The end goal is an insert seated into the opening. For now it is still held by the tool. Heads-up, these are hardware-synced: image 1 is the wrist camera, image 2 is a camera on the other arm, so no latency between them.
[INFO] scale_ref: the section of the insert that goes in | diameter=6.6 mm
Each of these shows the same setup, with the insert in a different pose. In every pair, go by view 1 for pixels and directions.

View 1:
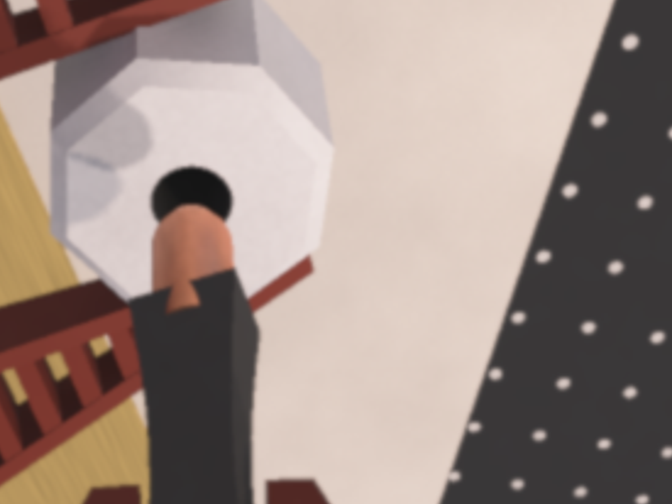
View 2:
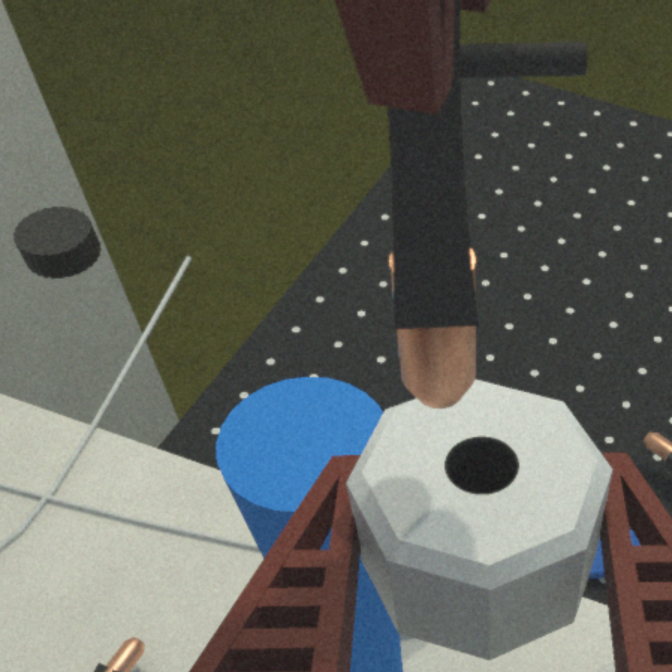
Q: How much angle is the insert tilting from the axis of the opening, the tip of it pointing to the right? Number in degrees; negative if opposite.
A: 0.0
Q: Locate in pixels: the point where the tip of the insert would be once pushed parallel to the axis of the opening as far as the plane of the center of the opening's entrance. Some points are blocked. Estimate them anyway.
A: (188, 163)

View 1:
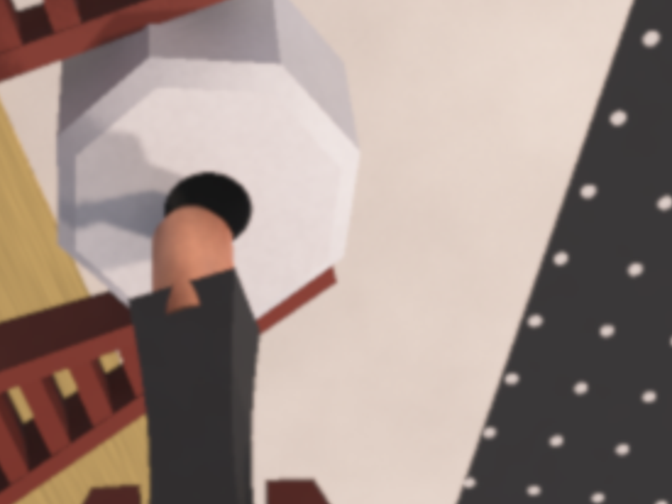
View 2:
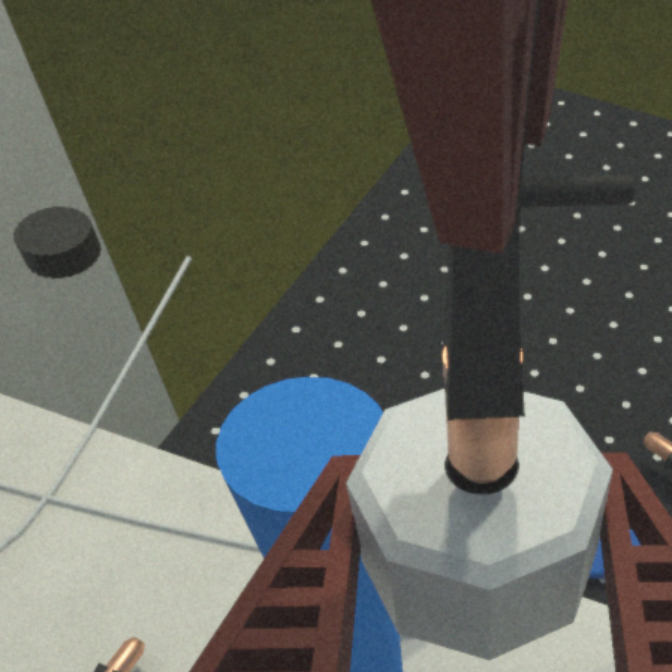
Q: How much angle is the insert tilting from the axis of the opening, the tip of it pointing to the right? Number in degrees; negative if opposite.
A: 0.0
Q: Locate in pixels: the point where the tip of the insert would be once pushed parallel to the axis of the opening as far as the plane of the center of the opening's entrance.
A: (191, 215)

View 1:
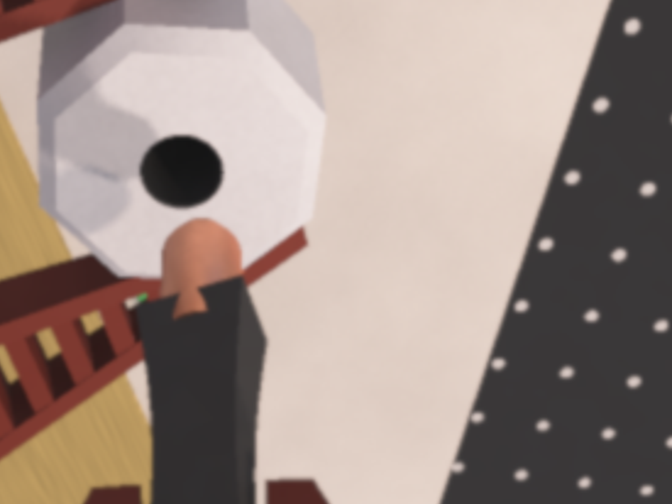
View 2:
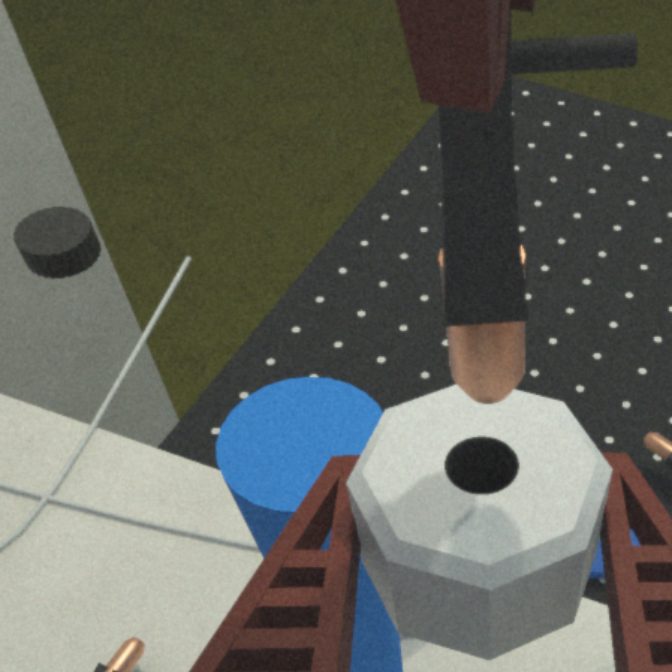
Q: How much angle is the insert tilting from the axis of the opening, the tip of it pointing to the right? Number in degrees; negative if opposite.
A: 1.1
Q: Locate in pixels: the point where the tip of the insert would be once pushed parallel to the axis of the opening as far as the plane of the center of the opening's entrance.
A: (198, 174)

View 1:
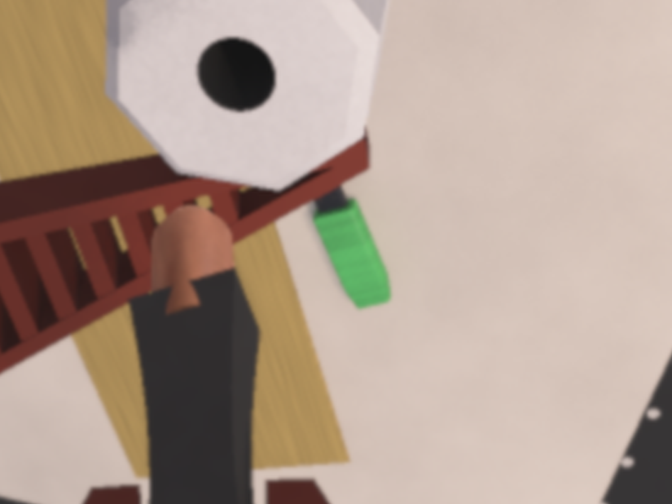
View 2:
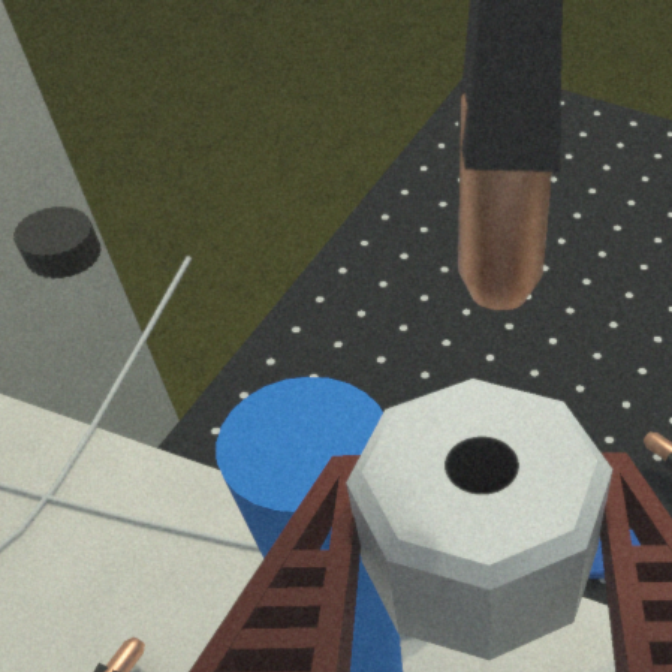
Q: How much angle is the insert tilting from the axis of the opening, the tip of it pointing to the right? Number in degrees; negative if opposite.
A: -11.7
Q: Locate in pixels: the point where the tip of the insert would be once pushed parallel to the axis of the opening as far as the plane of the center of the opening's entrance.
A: (237, 89)

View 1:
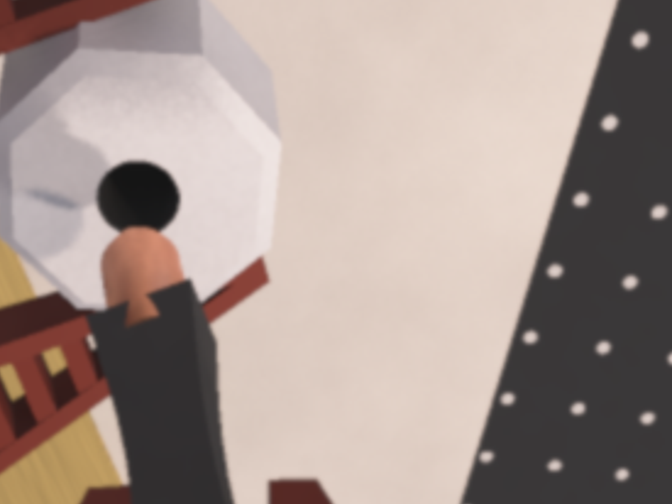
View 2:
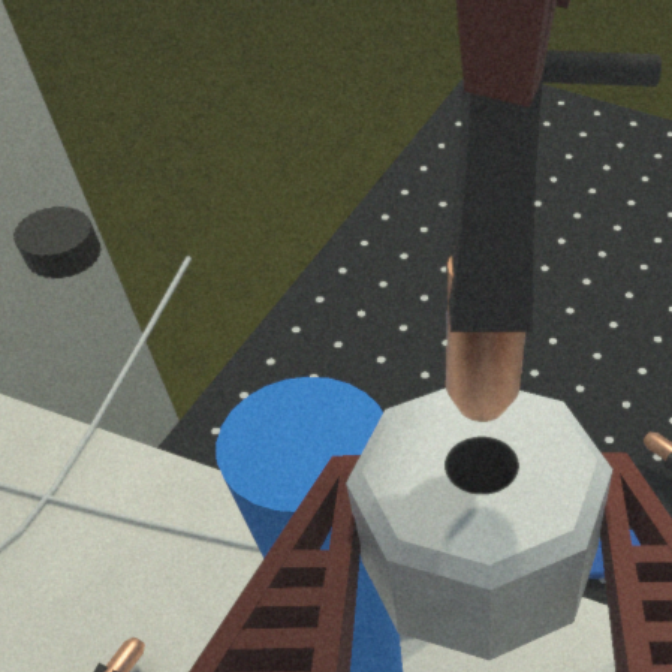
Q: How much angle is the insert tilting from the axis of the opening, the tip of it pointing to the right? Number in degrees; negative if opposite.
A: -5.9
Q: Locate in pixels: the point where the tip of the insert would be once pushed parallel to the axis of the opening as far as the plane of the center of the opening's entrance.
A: (138, 198)

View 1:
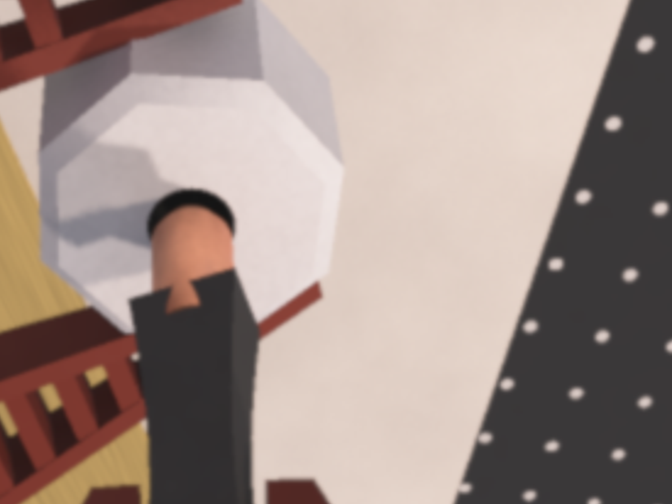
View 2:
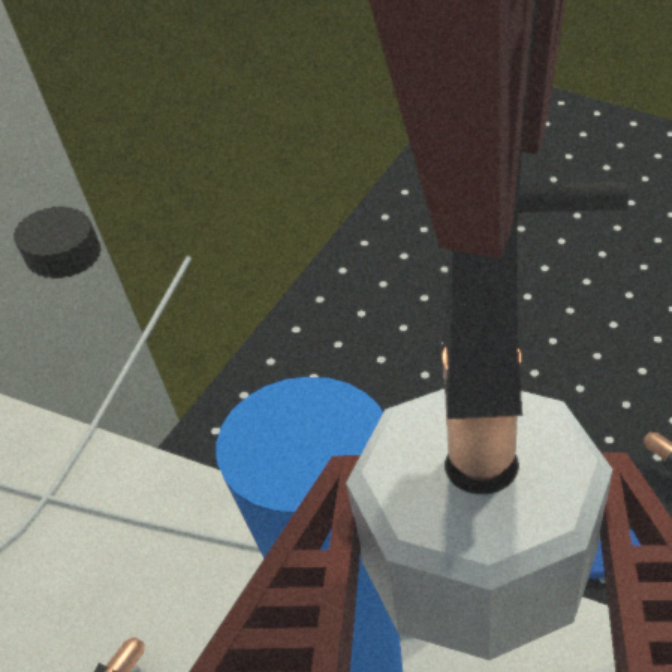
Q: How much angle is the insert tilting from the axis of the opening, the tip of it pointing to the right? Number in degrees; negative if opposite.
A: 0.0
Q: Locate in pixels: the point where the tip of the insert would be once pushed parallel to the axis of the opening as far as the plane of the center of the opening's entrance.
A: (191, 226)
